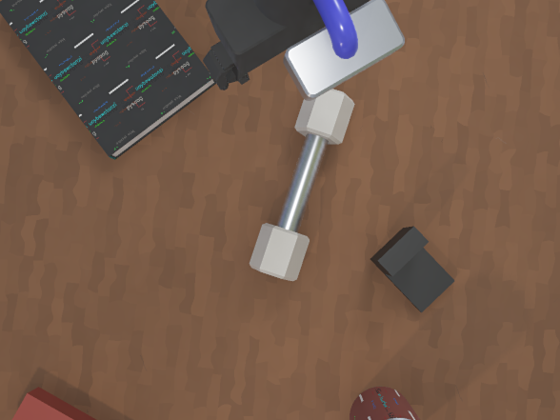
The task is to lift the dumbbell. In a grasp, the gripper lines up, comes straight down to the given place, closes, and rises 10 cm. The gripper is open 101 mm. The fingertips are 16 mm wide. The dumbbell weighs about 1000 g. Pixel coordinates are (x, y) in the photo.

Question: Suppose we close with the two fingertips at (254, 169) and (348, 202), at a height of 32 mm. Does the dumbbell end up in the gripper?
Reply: No
